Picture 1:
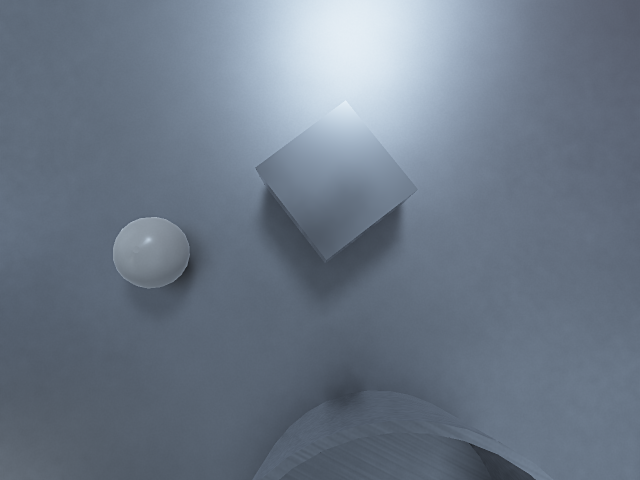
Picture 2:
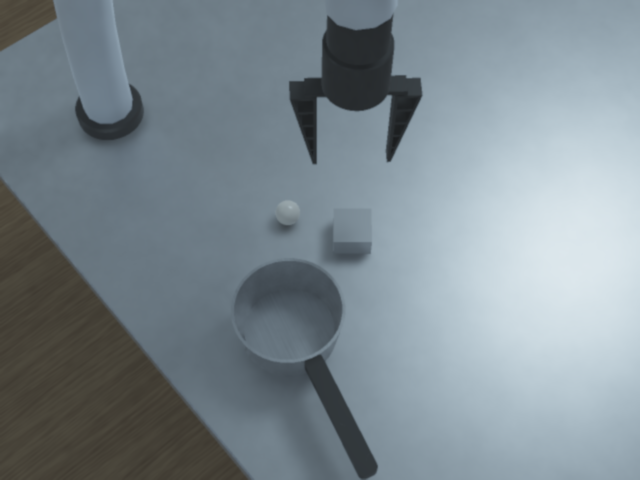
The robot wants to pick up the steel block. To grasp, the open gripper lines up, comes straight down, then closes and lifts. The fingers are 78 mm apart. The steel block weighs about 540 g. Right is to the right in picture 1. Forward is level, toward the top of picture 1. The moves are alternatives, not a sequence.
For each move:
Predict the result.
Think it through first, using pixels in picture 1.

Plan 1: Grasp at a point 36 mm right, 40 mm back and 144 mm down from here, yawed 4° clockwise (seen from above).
Open fingertips: [317, 317] and [461, 211]
Their height above the table: 17 mm
Way in: clear.
Between the pads: nothing. They close 10 mm to the side of it.
Answer: The fingers miss it, and close on air.

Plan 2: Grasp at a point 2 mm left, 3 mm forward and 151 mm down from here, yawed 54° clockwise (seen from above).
Open fingertips: [221, 150] and [385, 191]
Their height above the table: 11 mm
Way in: a finger hits the steel block at [400, 201].
Answer: A finger hits the steel block on the way in.

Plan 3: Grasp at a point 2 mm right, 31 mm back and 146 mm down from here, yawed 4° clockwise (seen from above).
Open fingertips: [238, 295] and [381, 191]
Their height above the table: 16 mm
Way in: a finger hits the steel block at [407, 191].
Answer: A finger hits the steel block on the way in.

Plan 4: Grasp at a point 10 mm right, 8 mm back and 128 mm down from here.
Open fingertips: [256, 243] and [404, 120]
Their height above the table: 34 mm
Way in: clear.
Between the pads: nothing. They close 3 mm short of it.
Answer: The fingers miss it, and close on air.

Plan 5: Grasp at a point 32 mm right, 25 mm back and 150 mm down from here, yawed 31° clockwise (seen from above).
Open fingertips: [293, 244] and [463, 217]
Their height above the table: 11 mm
Way in: clear.
The fingers overlap it by 19 mm from their tips.
They meet a corner or a slope.
That's too steep for friction to hold.
Answer: It slips out as the fingers close.
